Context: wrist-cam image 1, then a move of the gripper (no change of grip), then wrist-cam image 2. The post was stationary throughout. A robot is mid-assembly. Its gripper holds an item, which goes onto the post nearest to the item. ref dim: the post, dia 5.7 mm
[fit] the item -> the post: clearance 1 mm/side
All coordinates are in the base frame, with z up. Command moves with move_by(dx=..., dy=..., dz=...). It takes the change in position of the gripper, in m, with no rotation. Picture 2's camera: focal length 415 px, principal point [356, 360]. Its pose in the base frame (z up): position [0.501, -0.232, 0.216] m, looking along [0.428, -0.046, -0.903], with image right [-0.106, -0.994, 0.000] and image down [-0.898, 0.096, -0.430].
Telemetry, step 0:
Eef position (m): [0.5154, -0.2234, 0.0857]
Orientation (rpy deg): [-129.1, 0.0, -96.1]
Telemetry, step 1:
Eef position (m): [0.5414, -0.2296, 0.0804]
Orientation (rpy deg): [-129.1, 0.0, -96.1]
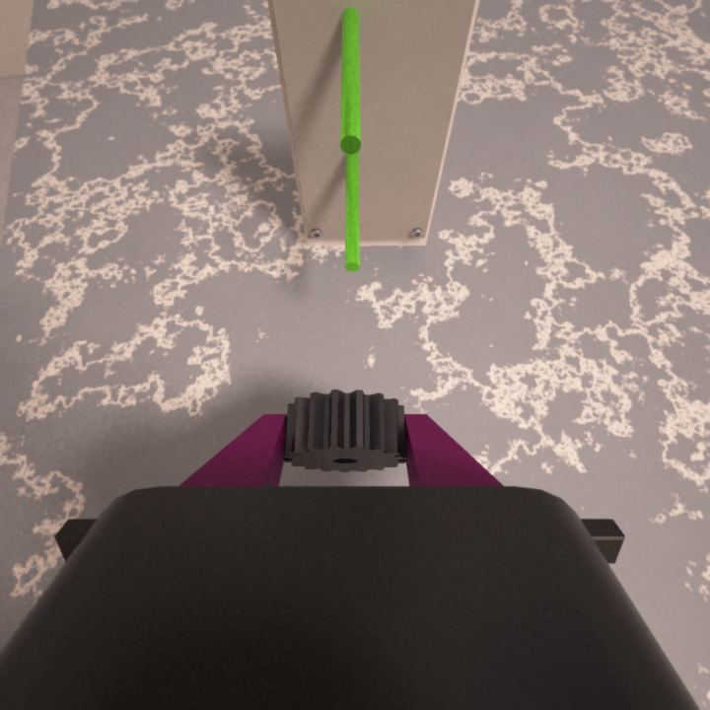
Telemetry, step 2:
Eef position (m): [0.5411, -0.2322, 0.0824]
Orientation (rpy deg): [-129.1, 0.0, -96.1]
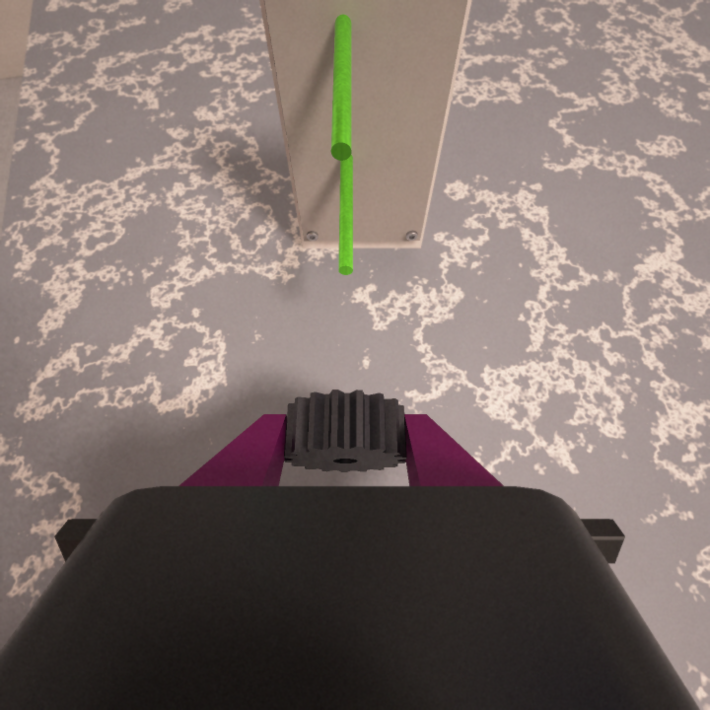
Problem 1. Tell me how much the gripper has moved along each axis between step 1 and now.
[-0.0003, -0.0026, 0.0020]

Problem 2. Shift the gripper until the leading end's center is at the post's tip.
move_by(dx=0.0571, dy=-0.0054, dz=0.0006)

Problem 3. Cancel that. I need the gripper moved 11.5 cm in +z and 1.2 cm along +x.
move_by(dx=0.0120, dy=0.0000, dz=0.1150)
